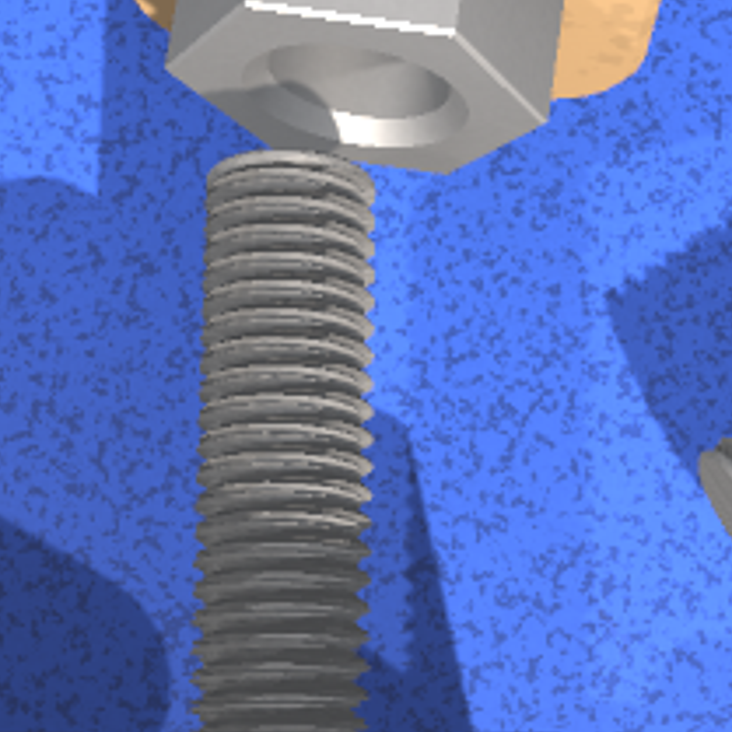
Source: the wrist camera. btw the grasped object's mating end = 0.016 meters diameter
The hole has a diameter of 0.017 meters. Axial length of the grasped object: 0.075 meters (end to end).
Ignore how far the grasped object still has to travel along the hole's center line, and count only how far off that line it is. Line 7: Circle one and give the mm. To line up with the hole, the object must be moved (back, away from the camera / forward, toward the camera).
Forward, toward the camera, 2.4 mm

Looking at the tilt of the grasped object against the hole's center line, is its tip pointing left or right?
Left
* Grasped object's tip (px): (291, 180)
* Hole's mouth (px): (355, 98)
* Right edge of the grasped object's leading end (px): (369, 184)
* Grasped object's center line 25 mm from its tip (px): (285, 444)
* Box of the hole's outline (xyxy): [263, 55, 446, 138]
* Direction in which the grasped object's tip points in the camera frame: [0.00, -0.98, 0.20]
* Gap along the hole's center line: 8.0 mm
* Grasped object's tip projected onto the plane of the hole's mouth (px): (304, 99)
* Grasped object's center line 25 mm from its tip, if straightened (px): (247, 442)
